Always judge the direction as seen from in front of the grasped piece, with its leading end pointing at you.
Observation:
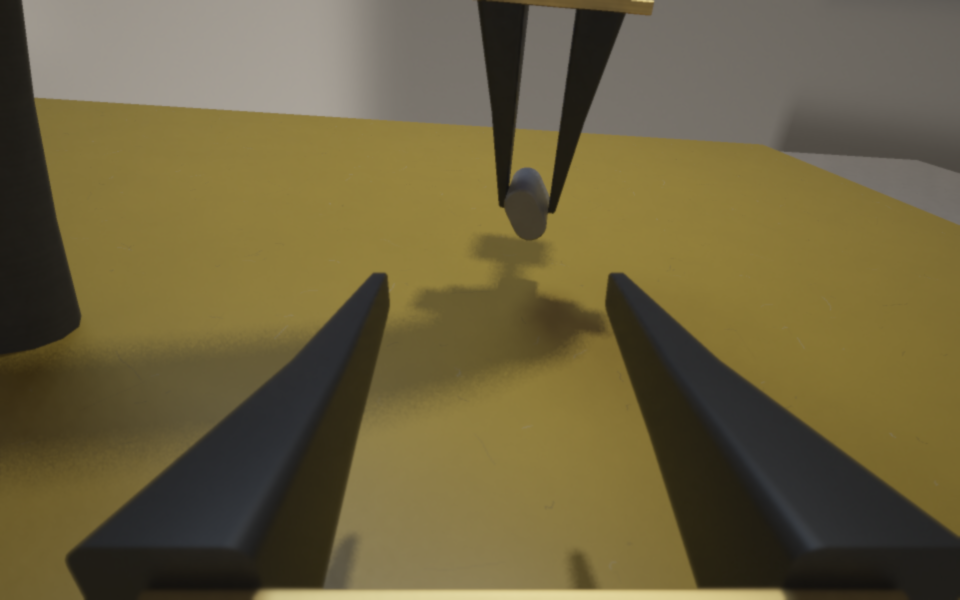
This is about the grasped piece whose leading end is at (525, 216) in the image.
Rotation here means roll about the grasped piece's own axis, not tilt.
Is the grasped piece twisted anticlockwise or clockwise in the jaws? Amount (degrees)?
30.5° anticlockwise
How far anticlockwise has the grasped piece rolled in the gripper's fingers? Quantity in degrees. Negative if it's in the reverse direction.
30.5
